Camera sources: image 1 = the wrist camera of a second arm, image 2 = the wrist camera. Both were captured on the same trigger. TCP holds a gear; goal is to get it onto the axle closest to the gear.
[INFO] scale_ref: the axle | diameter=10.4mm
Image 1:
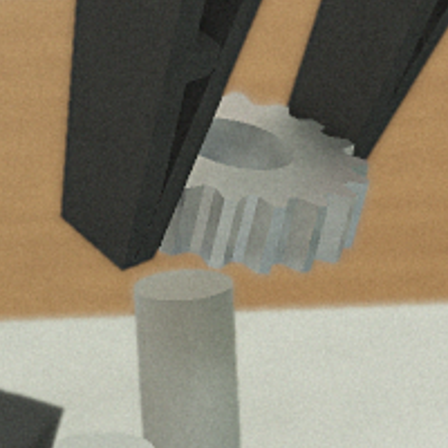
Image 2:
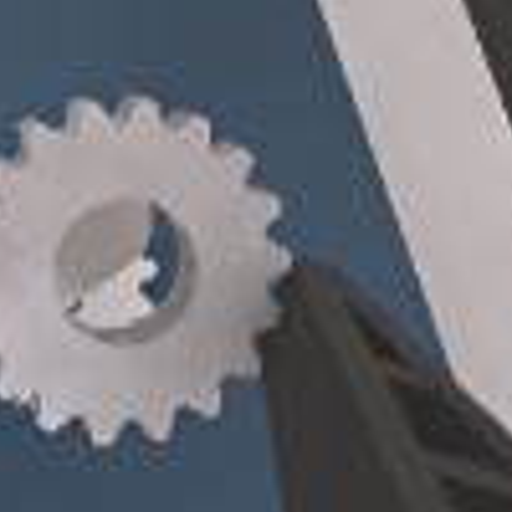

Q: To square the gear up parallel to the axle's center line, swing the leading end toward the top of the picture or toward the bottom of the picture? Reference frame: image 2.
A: down
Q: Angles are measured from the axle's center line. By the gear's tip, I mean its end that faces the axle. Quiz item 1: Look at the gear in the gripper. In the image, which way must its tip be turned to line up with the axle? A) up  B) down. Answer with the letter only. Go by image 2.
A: B
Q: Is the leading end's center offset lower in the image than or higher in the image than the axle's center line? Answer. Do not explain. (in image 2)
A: lower
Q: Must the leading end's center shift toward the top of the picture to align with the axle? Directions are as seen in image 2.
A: yes
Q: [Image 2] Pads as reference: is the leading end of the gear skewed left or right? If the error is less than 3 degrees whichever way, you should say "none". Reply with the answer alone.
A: left
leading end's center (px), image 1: [219, 208]
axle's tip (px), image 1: [183, 284]
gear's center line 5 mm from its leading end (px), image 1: [229, 164]
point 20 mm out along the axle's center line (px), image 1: [173, 98]
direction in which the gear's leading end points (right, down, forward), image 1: [-0.26, 0.89, 0.37]
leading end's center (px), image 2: [110, 257]
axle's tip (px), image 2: [97, 219]
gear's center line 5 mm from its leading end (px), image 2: [120, 267]
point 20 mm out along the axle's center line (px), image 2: [139, 178]
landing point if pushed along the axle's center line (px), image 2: [93, 271]
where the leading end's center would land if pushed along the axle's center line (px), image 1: [223, 289]
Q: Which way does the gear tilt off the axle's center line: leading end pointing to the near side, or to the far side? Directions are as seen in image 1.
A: far side
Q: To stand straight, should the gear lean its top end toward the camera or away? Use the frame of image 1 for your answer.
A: away
